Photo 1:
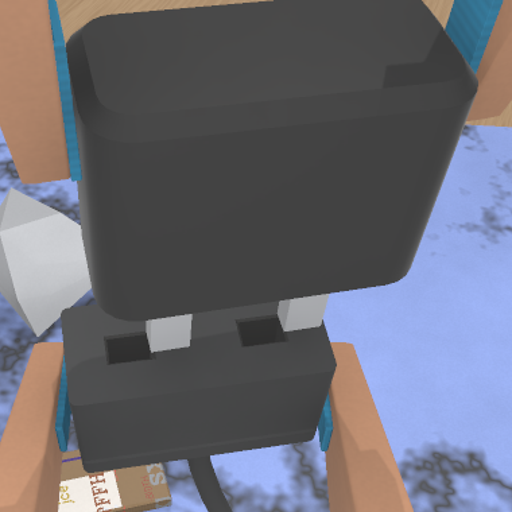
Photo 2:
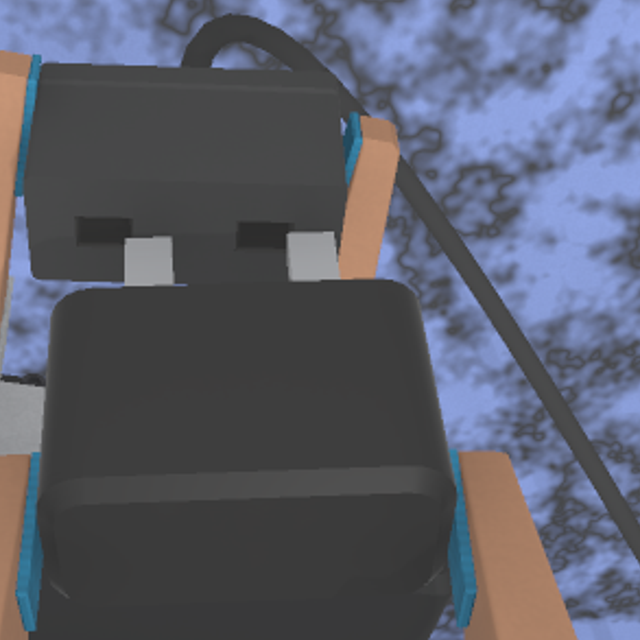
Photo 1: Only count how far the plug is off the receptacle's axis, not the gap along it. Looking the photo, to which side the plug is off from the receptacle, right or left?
Right
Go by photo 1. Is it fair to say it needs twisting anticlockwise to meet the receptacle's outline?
No
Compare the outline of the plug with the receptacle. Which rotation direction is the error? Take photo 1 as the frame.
Counterclockwise
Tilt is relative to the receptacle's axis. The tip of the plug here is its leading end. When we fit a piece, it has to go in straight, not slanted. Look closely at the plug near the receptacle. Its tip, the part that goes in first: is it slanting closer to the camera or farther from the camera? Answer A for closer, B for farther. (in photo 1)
A
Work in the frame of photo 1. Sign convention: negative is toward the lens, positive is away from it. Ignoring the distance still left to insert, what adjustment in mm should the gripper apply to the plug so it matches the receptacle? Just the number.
-1.2
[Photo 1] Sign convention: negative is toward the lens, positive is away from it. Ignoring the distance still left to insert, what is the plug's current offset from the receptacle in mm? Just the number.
1.2
